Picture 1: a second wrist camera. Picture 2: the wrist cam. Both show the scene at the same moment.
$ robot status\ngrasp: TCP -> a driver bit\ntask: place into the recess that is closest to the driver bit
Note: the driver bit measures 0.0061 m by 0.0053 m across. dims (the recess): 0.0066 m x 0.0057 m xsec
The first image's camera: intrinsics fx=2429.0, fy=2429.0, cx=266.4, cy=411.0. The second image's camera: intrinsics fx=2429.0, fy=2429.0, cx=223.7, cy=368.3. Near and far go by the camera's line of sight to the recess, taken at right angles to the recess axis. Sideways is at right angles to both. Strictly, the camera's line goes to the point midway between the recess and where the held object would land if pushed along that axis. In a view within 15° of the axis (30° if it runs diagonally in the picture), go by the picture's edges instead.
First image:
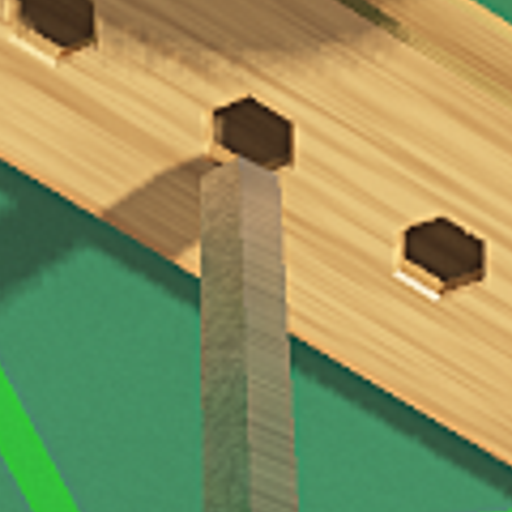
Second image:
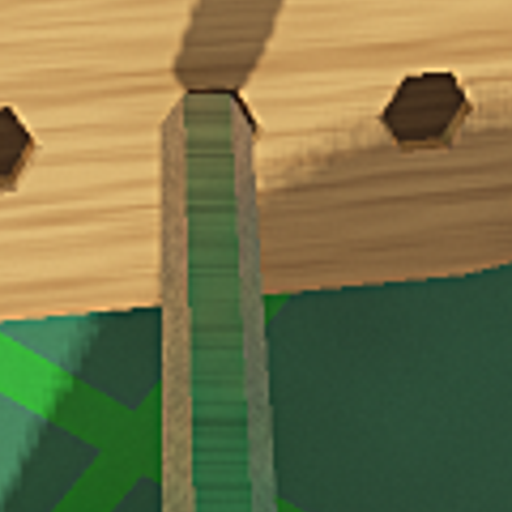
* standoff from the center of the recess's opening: 3 mm
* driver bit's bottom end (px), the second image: (205, 124)
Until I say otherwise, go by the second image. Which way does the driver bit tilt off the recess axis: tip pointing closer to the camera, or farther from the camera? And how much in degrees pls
2 degrees closer
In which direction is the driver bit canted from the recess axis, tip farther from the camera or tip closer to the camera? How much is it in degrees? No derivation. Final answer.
2 degrees closer
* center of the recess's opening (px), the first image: (248, 141)
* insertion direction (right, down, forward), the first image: [0.23, -0.62, 0.75]
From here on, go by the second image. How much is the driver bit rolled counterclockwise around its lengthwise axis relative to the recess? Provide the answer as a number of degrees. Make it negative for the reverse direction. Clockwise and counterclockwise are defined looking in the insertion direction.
0
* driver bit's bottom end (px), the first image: (240, 192)
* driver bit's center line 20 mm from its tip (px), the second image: (212, 303)
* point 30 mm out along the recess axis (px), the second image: (334, 339)
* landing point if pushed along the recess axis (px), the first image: (250, 169)
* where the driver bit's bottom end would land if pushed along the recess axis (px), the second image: (195, 107)
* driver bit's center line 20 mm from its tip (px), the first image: (245, 372)
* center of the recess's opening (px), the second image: (212, 131)
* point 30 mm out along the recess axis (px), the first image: (127, 418)
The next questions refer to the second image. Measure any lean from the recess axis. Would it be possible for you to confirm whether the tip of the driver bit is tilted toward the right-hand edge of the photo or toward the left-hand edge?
It is tilted toward the right-hand edge.
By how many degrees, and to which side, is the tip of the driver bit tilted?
15° to the right
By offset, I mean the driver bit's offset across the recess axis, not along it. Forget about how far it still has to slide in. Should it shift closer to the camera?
No
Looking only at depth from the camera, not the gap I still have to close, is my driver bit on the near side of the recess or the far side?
It's on the near side.
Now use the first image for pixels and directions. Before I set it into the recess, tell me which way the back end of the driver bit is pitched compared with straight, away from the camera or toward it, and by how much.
Toward the camera by 7°
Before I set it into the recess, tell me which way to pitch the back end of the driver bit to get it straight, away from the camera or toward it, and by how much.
Away from the camera by 7°
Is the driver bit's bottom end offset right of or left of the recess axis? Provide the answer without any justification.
right
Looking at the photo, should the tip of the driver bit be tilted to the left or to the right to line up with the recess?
To the right.
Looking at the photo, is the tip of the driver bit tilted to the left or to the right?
To the left.
